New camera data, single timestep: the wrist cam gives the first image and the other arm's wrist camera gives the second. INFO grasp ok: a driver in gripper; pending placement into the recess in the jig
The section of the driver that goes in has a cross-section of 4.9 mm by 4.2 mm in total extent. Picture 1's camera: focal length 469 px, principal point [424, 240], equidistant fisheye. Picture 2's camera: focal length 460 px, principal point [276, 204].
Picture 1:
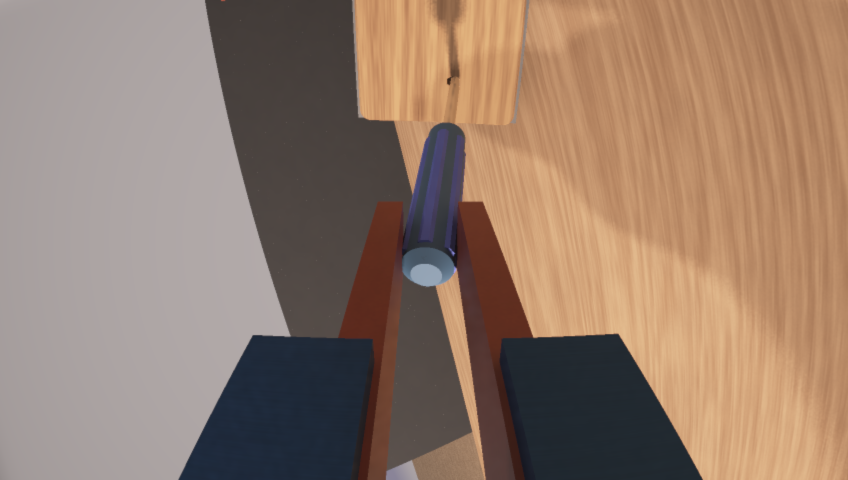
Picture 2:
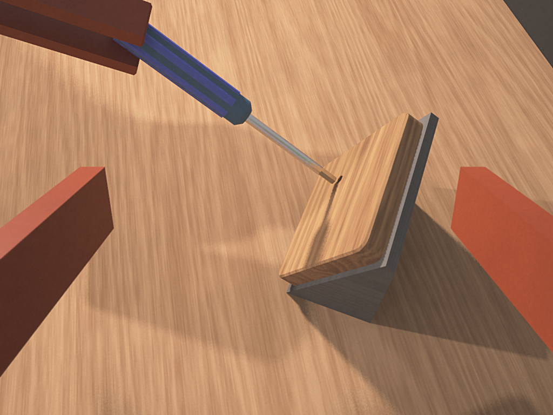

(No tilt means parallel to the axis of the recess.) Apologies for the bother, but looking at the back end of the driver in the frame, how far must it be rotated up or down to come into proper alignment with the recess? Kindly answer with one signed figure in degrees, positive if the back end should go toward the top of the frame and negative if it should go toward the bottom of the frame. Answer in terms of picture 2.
-2.6°
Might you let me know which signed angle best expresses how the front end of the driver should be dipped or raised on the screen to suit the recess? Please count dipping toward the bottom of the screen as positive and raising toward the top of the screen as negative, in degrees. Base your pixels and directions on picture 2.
-2.6°
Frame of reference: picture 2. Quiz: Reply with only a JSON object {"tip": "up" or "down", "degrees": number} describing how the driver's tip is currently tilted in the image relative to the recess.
{"tip": "down", "degrees": 2.6}
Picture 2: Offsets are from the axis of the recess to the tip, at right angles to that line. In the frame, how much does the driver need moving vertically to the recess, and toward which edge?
2.3 mm, toward the top edge
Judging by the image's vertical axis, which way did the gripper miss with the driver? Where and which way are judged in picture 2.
Down
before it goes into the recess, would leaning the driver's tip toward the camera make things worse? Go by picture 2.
no
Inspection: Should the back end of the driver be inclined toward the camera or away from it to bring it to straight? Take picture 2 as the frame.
The back end should be inclined 2.4° away from the camera.
